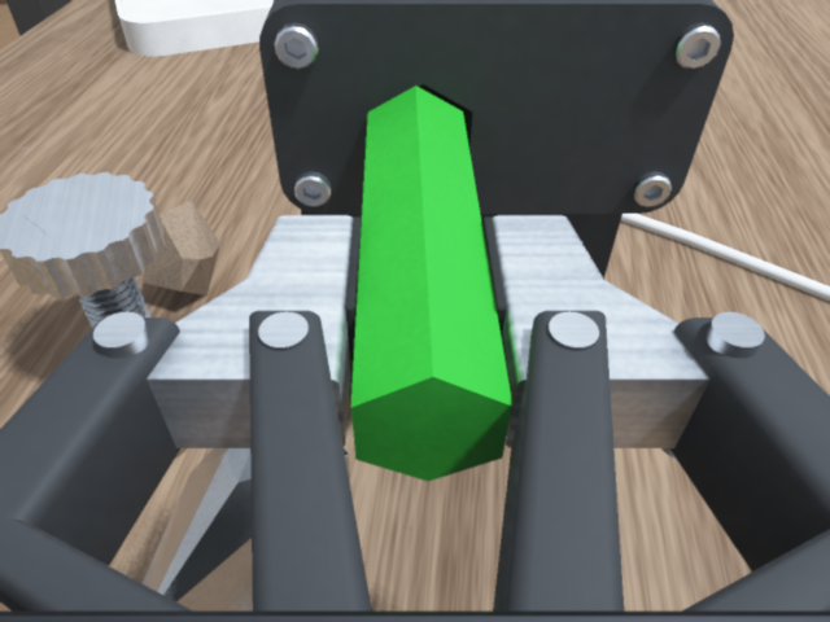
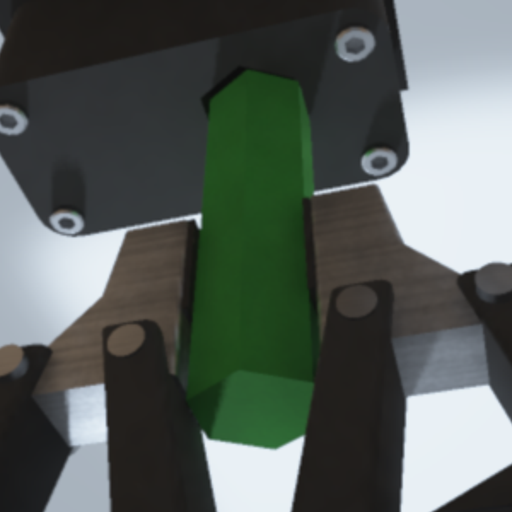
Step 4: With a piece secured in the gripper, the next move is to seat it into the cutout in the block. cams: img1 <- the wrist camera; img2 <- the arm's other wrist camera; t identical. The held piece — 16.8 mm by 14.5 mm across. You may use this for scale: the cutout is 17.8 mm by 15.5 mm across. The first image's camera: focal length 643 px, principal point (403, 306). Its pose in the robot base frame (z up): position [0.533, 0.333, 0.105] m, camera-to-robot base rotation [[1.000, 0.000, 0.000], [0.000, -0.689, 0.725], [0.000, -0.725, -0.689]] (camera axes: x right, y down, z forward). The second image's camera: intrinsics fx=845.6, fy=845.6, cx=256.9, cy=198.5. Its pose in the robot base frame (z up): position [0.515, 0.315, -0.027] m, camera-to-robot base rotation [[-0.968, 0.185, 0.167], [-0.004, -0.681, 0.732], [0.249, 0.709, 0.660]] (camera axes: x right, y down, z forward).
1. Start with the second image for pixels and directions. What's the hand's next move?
Shift the piece 1.2 mm left. Then guide it straight in.
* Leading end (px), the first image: (415, 136)
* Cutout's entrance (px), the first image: (422, 138)
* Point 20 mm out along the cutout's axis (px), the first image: (425, 211)
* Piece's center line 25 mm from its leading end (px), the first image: (420, 232)
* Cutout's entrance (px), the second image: (253, 110)
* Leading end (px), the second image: (260, 111)
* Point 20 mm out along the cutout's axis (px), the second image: (253, 193)
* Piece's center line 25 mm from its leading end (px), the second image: (259, 219)
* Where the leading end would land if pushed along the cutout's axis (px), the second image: (260, 110)
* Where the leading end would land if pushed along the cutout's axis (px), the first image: (415, 136)
